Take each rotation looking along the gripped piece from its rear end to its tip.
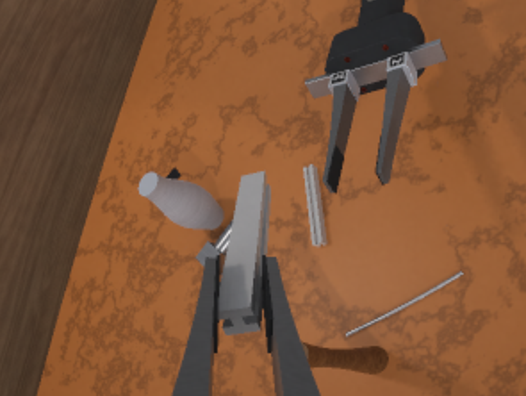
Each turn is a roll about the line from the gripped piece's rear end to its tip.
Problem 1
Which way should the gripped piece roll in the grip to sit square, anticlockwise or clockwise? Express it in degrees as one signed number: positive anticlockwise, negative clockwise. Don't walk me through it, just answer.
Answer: -18
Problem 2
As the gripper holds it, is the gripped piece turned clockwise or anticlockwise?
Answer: anticlockwise
